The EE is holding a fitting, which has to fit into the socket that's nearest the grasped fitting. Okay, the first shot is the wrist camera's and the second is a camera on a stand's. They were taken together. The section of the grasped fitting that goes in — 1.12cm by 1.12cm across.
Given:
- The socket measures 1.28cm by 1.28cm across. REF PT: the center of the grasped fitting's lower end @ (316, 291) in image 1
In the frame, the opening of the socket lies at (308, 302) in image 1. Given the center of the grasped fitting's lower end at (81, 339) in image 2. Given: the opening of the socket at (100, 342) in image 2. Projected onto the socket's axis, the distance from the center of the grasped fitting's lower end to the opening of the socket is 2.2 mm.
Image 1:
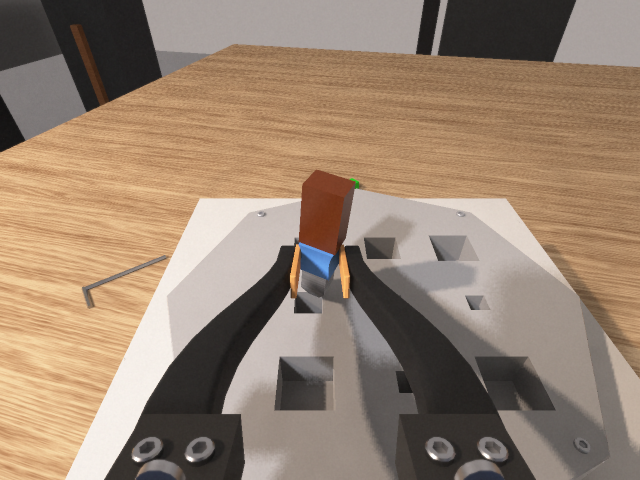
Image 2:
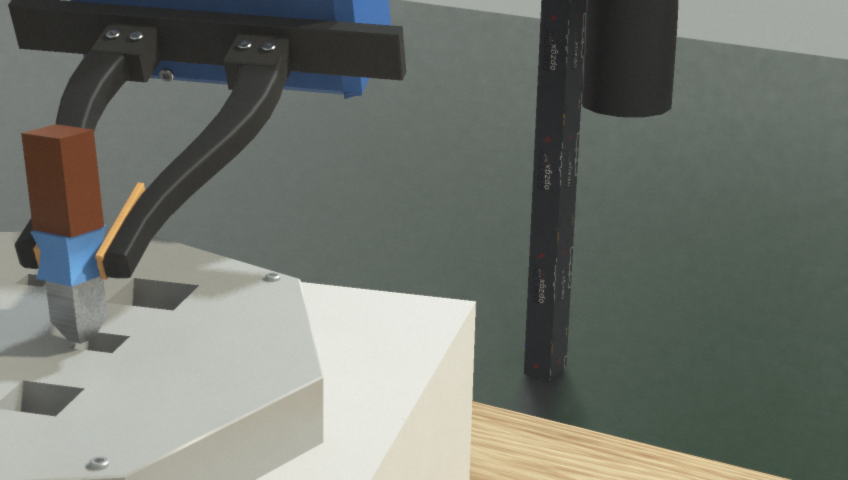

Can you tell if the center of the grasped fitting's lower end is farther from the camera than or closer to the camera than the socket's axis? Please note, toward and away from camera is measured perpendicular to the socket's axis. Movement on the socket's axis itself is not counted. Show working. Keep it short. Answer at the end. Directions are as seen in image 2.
Image 2: tip at (81, 339), socket at (100, 342)
Image 1: tip at (316, 291), socket at (308, 302)
Let g be the gap along the axis, d the offset away from image 2's camera, and s the offset to the right in image 2
s ≈ -5.2 mm
In image 2 it looks 1.0 mm out along the axis: 0.92 g + 0.39 d = 1.0
In image 1 it looks 4.8 mm out along the axis: 0.66 g - 0.7 d - 0.29 s = 4.8
Solving: g = 2.2 mm, d = -2.6 mm
=> closer

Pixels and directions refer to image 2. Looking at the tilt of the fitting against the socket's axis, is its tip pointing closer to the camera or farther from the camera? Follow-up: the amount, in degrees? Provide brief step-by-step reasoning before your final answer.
If it were straight, the fitting would be seen about 67° from end-on
It's seen about 71° from end-on
Its upper end leans 71 - 67 = 4° farther from the camera, so its tip points closer to the camera
=> closer, 4°

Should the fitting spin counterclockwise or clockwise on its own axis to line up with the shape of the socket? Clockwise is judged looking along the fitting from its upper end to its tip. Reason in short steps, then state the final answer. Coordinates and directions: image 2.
Across its tip, its midline runs from (74, 342) to (88, 336)
Matched to the socket, that would run from (77, 342) to (85, 336)
So it's rolled about 24° clockwise
=> counterclockwise

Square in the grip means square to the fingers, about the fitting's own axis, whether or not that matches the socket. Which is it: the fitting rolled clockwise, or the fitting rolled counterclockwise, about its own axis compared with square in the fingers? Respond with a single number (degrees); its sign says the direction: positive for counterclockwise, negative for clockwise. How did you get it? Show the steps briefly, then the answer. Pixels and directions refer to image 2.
Across its tip, its midline runs from (74, 342) to (88, 336)
Square in the fingers, that would run from (77, 342) to (85, 336)
So it's rolled about 24° clockwise
=> -24

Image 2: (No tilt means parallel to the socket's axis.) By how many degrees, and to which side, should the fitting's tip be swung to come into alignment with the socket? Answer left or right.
4 degrees, left

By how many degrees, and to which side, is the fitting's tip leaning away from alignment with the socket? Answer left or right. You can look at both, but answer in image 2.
4 degrees, right
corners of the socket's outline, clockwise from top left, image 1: (295, 292), (322, 292), (322, 313), (293, 313)
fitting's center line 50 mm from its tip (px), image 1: (326, 205)
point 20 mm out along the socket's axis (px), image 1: (307, 271)
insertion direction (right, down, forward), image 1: [0.00, 0.78, 0.63]
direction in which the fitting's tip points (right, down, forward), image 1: [-0.09, 0.75, 0.66]
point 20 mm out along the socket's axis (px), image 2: (97, 276)
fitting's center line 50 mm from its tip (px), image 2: (61, 167)
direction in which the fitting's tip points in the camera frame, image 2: [0.05, 0.96, 0.28]
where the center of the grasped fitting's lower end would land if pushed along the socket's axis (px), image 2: (81, 346)
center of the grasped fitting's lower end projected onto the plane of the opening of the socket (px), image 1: (316, 295)

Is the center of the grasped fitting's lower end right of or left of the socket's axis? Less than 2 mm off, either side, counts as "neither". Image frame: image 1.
right
